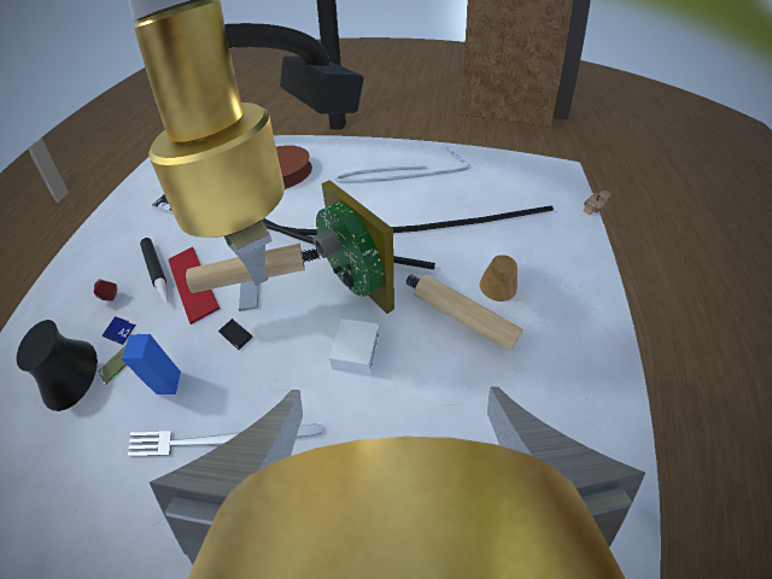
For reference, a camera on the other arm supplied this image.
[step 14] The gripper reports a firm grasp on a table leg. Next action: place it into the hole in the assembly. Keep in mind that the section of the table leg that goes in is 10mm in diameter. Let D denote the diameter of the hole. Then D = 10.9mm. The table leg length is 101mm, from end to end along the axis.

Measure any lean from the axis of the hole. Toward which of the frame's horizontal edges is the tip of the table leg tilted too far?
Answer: Toward the bottom edge
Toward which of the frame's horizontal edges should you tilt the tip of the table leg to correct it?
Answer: Toward the top edge
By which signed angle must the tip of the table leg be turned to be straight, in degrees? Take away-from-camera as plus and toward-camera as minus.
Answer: +17°
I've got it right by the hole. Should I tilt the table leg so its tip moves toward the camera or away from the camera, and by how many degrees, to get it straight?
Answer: Tip away from the camera, 17°
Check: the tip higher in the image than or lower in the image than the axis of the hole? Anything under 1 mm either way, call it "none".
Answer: Lower
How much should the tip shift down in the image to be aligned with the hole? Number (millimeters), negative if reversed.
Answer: -3.9
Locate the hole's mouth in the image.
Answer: (319, 247)
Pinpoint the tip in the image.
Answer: (319, 253)
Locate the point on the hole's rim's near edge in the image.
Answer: (321, 246)
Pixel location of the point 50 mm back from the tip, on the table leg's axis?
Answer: (253, 266)
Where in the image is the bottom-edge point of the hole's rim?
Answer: (322, 253)
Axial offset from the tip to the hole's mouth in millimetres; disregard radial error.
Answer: 2.3 mm
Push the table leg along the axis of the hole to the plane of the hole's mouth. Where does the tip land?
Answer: (321, 252)
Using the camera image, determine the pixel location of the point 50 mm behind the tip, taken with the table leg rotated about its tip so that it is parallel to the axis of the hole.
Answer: (259, 285)
